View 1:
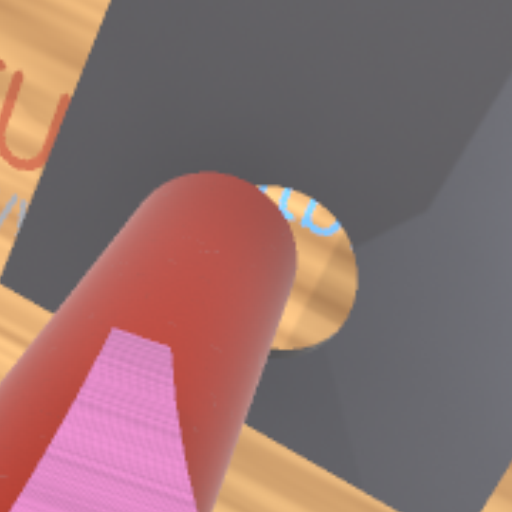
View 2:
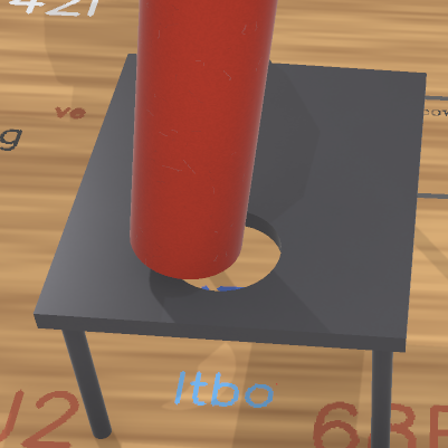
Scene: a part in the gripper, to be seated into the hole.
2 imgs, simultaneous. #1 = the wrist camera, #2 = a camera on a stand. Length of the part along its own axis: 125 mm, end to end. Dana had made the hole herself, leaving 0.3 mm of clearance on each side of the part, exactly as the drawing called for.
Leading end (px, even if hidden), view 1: (212, 254)
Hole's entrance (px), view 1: (270, 273)
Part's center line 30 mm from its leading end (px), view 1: (176, 318)
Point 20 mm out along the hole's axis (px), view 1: (229, 306)
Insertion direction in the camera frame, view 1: [0.35, -0.30, 0.89]
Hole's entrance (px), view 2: (225, 249)
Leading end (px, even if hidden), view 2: (186, 243)
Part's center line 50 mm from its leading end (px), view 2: (201, 78)
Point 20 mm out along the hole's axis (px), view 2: (217, 188)
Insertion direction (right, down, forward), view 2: [-0.04, 0.66, 0.75]
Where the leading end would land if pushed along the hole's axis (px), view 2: (187, 249)
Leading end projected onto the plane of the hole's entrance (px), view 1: (216, 251)

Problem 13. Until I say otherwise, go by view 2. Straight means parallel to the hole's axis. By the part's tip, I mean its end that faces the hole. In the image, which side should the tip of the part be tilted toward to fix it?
Right

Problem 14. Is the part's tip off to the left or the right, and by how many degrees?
The left, 10°

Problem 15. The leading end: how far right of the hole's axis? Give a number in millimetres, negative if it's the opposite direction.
-8.9

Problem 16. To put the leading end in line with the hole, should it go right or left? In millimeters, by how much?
Right, 8.9 mm

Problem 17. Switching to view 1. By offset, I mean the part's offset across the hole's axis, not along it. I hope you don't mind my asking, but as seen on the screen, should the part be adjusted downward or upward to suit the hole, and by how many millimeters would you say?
Downward, 2.8 mm

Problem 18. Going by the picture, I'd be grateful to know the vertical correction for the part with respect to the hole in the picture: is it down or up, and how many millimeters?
Down, 2.8 mm
